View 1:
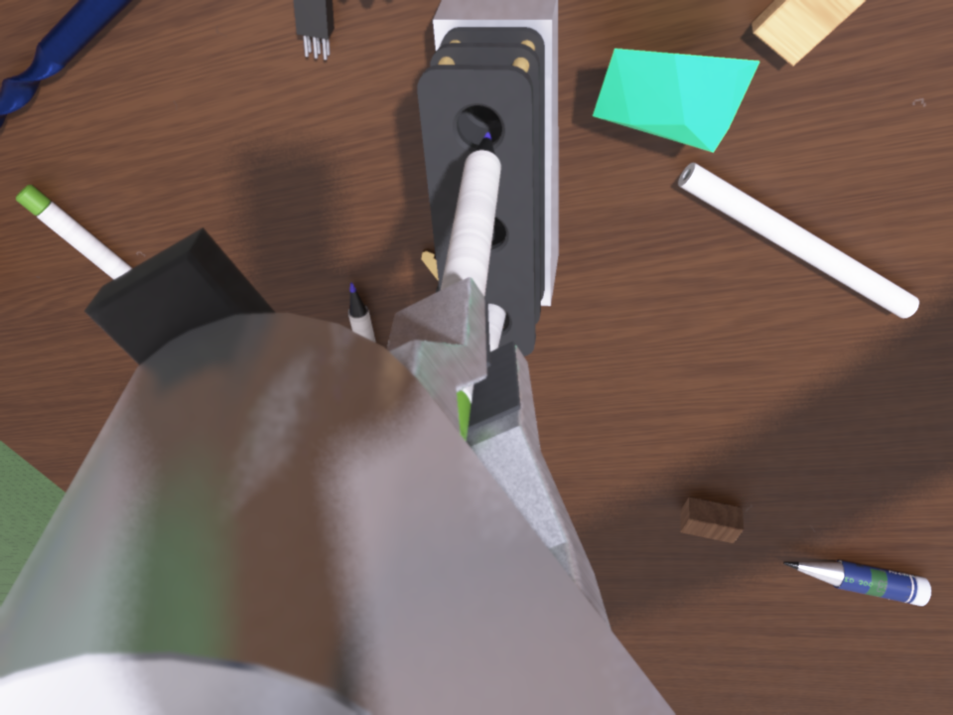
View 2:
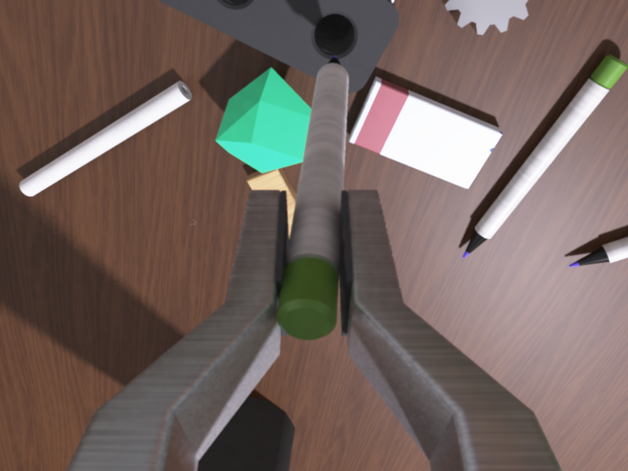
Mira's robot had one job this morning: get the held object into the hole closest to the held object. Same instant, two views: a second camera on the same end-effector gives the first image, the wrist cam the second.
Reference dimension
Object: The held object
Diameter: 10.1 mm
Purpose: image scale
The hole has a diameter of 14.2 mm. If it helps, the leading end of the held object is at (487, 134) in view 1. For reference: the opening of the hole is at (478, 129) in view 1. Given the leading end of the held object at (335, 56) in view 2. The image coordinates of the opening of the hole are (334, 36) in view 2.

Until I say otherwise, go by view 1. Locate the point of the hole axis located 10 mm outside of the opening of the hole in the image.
(472, 144)
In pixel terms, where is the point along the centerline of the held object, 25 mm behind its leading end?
(480, 178)
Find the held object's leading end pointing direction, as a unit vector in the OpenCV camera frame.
[0.09, -0.69, 0.72]
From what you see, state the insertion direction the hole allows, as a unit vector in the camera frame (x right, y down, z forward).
[0.17, -0.66, 0.73]
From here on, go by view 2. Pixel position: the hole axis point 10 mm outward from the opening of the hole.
(335, 44)
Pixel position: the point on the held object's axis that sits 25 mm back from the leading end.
(331, 86)
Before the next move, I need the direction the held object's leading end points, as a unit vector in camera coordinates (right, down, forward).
[0.07, -0.64, 0.77]
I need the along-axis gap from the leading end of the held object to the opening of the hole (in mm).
7.8
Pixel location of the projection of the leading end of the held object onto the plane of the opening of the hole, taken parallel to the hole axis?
(334, 49)
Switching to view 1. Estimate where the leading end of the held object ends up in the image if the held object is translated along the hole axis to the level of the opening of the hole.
(492, 122)
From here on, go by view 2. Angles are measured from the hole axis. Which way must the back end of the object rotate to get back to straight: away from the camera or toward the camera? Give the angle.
Toward the camera, 3°
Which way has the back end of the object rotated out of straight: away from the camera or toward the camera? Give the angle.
Away from the camera, 3°
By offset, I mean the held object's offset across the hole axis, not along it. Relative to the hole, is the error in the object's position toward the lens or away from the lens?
Away from the lens
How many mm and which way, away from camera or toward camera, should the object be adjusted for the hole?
4.7 mm toward the camera.
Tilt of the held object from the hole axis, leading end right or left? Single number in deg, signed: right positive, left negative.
5
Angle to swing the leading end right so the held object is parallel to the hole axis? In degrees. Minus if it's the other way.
-5
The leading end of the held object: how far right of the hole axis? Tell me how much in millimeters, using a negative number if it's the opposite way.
-0.6
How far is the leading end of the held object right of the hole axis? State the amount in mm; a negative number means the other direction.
-0.6
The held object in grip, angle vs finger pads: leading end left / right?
right
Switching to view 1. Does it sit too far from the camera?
No.
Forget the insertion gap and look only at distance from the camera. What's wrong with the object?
Too close to the camera.
